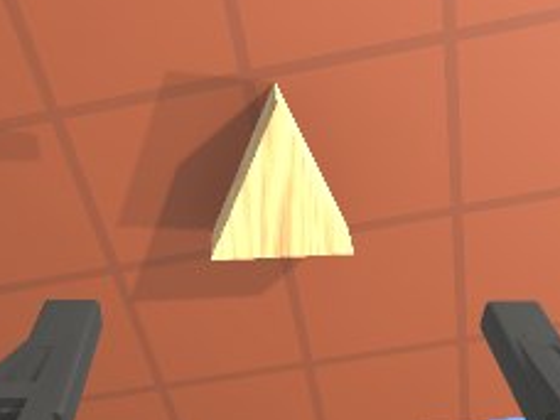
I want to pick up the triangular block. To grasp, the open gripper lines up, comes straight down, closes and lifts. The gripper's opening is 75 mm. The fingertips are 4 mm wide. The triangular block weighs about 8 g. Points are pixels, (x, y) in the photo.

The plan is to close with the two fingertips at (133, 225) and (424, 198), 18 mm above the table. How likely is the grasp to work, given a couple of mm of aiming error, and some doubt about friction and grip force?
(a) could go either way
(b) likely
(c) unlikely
c
